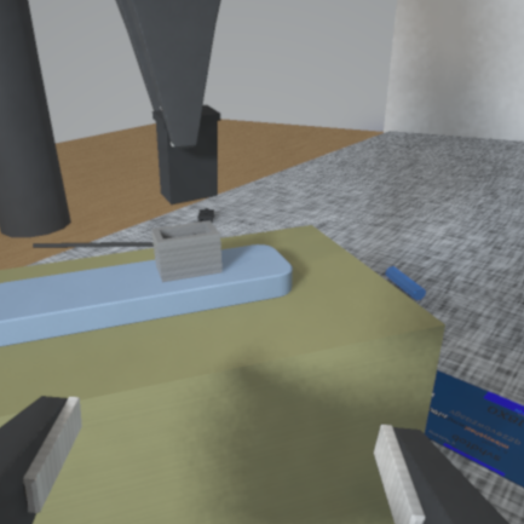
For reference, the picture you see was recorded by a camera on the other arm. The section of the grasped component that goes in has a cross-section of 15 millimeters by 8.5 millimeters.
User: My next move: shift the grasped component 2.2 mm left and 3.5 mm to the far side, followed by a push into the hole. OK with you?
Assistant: No. Tilt the grasped component's rear end 3° left and 9° to the far side, pivoting on its lower end. Roll it 11° clockwise, as seen from its rear end. Then make that move, and guide it straight in.
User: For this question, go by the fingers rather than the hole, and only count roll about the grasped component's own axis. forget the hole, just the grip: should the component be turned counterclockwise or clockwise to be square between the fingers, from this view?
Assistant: clockwise
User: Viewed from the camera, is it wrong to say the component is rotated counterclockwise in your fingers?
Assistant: No
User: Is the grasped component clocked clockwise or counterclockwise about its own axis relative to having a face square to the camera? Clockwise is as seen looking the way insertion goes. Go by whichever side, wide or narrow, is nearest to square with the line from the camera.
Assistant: Counterclockwise
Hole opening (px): [184, 231]
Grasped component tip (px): [189, 195]
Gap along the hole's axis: 12.5 mm
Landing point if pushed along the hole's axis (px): [192, 234]
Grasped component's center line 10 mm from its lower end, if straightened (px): [186, 161]
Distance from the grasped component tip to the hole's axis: 4.2 mm
